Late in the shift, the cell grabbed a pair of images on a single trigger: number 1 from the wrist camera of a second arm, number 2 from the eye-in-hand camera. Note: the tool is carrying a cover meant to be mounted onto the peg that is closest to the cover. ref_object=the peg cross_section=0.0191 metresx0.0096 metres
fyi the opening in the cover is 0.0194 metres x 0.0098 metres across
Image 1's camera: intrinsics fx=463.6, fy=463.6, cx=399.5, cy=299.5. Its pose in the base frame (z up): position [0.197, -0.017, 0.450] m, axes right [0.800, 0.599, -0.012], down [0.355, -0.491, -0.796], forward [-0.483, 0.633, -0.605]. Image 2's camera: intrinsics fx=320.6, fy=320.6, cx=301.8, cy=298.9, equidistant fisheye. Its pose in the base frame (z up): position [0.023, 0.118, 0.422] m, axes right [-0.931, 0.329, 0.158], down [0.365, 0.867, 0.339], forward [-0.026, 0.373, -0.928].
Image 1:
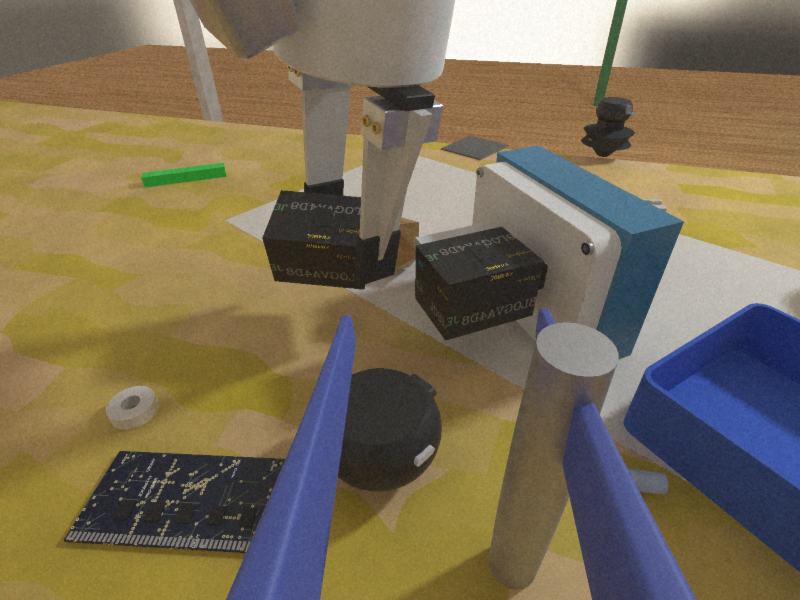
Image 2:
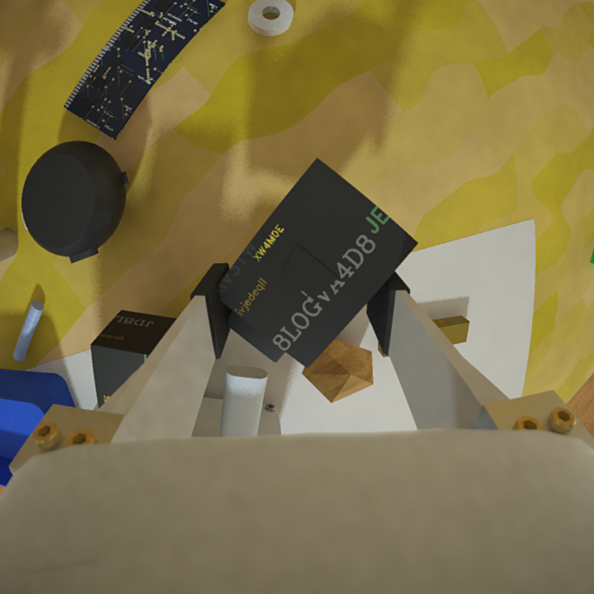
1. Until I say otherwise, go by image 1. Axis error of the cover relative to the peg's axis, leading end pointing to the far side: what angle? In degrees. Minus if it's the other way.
-21

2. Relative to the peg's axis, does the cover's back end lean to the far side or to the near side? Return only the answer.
Far side

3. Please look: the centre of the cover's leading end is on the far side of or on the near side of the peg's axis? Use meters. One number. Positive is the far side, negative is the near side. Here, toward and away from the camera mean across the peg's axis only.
-0.0040

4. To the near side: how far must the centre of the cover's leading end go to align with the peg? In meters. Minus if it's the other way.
-0.0040

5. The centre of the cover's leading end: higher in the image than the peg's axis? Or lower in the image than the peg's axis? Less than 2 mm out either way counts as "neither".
Higher

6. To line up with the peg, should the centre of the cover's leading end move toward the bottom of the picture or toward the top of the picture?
Down

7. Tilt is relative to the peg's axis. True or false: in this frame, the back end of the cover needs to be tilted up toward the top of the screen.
False

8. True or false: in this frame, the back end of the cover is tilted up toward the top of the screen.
True

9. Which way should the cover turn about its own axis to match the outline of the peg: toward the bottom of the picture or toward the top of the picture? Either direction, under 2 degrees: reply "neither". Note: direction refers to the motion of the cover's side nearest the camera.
Up

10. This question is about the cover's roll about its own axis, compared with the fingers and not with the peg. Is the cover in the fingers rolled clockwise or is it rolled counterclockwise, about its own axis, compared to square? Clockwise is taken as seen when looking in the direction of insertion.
Clockwise

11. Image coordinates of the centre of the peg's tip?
(419, 248)

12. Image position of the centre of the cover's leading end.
(386, 245)

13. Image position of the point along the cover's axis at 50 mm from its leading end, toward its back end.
(304, 238)

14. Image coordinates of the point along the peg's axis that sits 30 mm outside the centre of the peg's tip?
(374, 258)

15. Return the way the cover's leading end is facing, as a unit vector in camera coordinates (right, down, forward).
[0.99, 0.09, -0.04]

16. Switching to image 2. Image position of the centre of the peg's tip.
(246, 371)

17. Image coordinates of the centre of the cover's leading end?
(253, 335)

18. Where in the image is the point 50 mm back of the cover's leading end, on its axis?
(334, 237)

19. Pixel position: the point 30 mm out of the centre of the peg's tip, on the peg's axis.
(256, 311)

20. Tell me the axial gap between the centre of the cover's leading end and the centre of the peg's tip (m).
0.0221 m

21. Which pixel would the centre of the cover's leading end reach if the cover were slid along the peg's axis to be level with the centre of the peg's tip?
(246, 380)

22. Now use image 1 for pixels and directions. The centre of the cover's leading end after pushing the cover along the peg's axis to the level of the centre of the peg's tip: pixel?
(419, 238)
